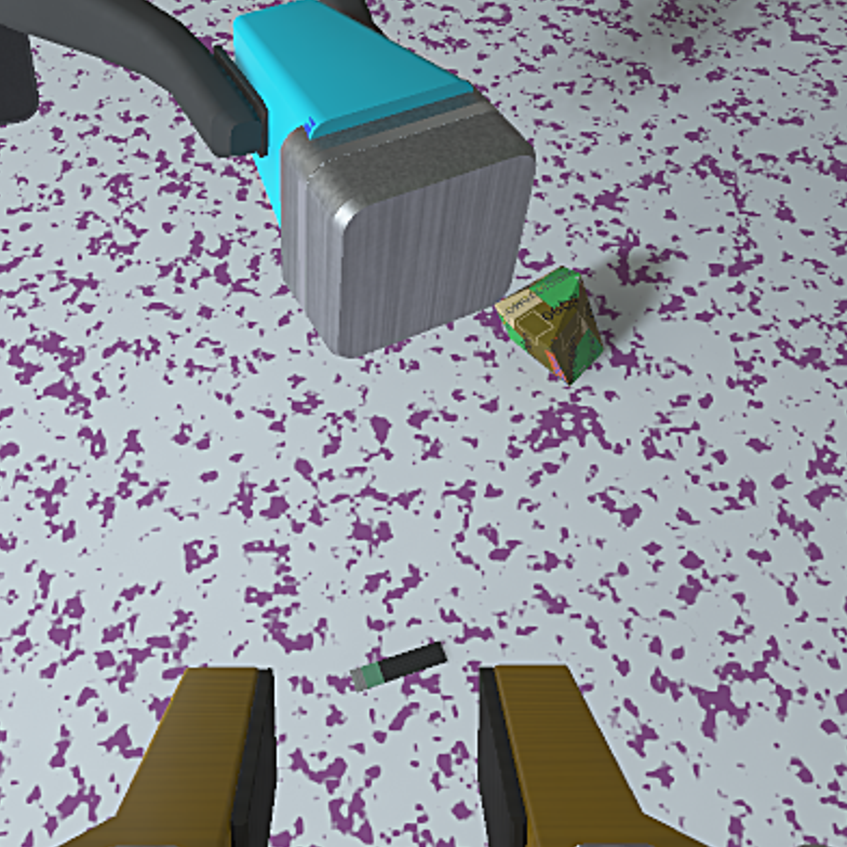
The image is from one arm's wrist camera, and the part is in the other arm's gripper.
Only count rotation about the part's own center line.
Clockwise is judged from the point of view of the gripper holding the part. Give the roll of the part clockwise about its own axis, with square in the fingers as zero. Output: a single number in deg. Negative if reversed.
6
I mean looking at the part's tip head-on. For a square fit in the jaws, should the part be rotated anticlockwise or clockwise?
clockwise
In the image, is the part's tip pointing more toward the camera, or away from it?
toward
